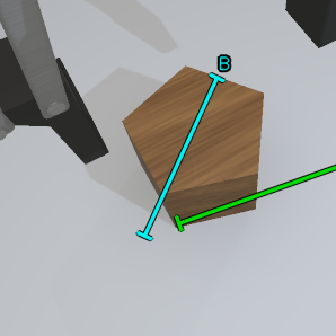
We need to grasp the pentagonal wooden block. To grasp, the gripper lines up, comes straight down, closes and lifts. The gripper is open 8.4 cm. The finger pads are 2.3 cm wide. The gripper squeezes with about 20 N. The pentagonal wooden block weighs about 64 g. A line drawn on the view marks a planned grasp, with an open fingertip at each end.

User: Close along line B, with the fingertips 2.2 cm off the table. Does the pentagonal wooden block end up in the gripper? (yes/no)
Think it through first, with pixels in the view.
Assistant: Open fingertips: (144, 235) and (217, 77)
Way in: clear.
The fingers overlap it by 2.0 cm from their tips.
Width at the pads: 5.9 cm
Once gripped, the pads press on it head-on.
Weight: about 64 g
Center of mass: (202, 149), 0.8 cm horizontally from the middle of where it's gripped
The pads can hold that.
Answer: yes
